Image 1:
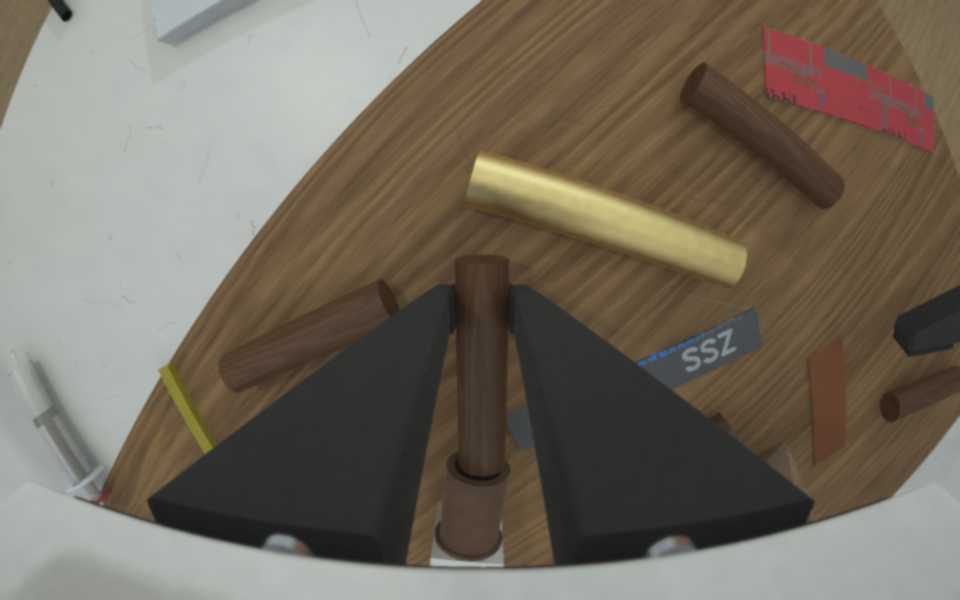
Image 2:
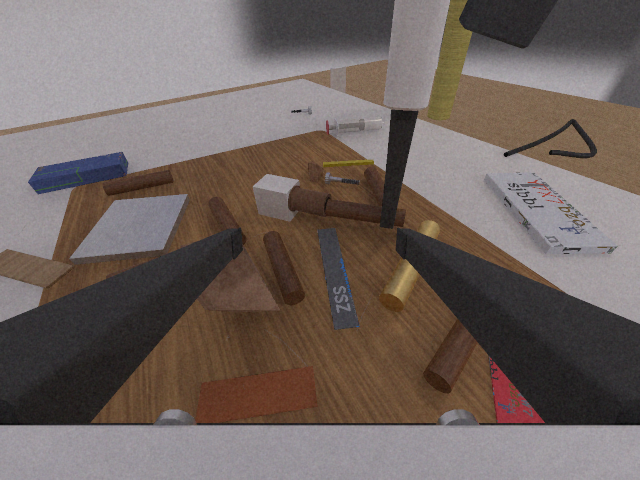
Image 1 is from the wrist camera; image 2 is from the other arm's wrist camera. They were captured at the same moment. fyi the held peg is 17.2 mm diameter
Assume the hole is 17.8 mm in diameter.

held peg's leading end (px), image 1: (482, 462)
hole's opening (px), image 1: (478, 466)
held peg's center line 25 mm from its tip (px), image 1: (482, 404)
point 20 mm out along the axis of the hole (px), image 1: (484, 421)
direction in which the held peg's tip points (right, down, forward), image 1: [0.00, 0.96, 0.27]
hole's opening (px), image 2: (327, 205)
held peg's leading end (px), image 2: (327, 207)
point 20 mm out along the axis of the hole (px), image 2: (345, 209)
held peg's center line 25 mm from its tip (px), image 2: (351, 210)
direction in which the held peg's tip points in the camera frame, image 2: [-0.96, -0.16, 0.23]
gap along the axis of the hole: 1 mm
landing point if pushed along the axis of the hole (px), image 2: (326, 207)
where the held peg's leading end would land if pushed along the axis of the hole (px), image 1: (481, 464)

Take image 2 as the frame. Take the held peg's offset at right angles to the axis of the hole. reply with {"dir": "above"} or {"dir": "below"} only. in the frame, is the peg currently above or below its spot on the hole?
{"dir": "below"}

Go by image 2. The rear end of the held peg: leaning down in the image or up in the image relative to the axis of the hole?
up

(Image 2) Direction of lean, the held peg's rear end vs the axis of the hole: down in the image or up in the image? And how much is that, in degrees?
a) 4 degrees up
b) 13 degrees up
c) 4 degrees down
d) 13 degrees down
a

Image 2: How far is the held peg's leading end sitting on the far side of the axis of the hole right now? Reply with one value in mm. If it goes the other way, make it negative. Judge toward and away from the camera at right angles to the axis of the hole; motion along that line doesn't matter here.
0

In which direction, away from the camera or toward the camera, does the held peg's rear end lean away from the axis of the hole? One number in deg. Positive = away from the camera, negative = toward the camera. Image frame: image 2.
+5
